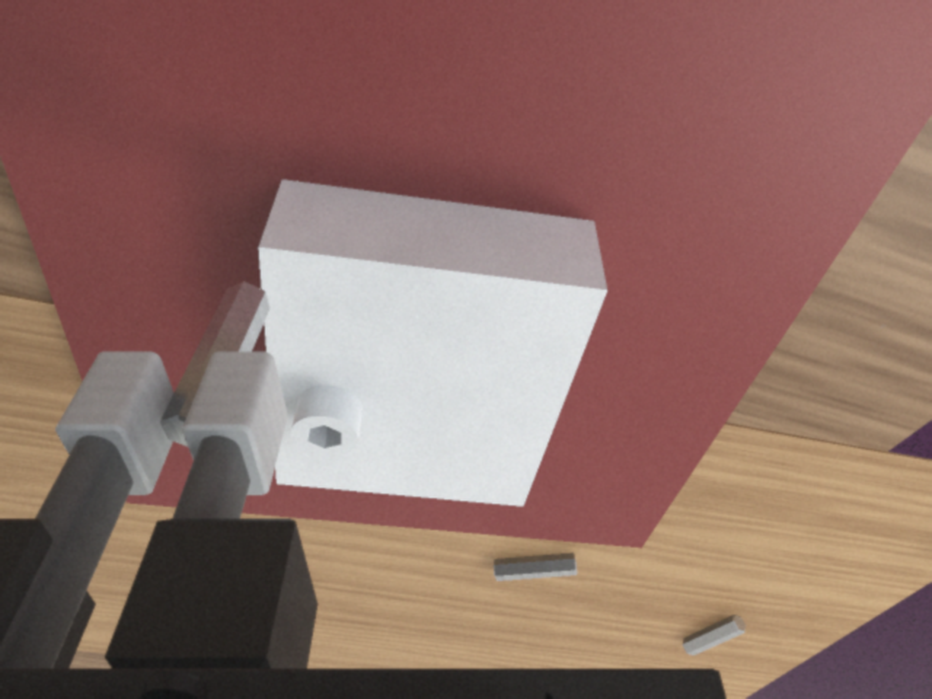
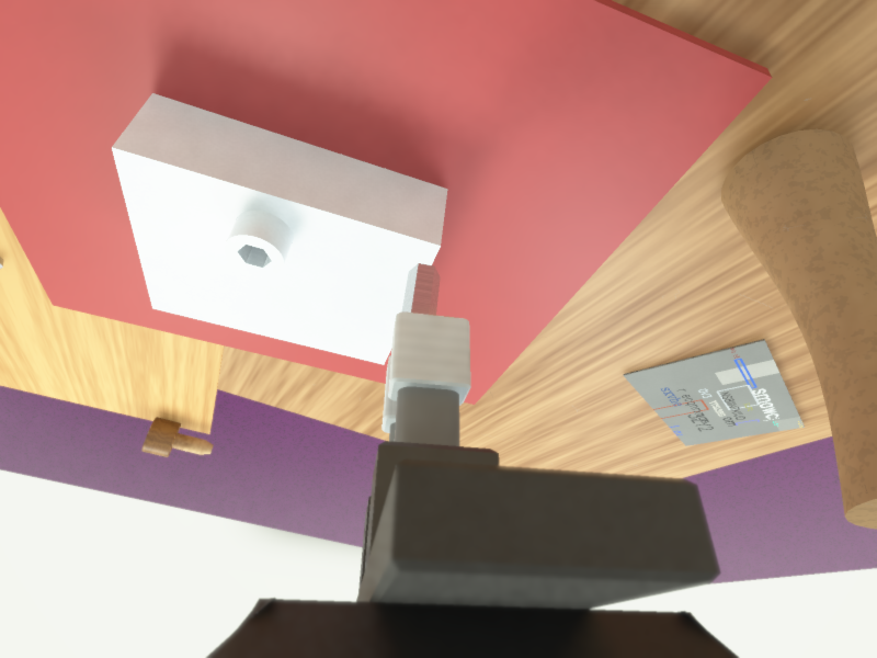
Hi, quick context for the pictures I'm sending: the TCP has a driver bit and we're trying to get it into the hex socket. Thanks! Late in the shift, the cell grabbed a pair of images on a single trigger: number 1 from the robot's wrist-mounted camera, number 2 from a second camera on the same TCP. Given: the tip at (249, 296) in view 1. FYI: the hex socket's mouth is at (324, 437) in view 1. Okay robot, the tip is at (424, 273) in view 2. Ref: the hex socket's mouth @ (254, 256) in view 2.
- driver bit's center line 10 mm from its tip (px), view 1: (230, 336)
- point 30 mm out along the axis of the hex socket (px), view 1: (300, 564)
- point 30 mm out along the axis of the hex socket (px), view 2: (212, 358)
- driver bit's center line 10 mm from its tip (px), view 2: (420, 303)
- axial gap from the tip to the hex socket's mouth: 1.3 mm
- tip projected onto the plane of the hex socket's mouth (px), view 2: (425, 269)
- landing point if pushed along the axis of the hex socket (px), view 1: (251, 291)
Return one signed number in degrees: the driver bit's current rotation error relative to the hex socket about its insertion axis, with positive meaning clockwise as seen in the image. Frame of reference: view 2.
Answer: -9
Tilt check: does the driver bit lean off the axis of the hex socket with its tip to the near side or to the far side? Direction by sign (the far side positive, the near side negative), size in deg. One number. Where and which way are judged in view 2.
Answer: 5
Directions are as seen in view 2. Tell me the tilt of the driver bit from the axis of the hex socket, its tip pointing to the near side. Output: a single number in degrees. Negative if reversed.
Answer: -5
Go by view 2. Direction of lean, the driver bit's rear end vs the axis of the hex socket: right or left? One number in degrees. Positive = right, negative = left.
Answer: -1
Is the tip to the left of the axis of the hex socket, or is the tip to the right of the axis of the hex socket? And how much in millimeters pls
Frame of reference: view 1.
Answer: left, 20.2 mm
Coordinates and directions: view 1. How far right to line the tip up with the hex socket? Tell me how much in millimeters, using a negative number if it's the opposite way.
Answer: 20.2
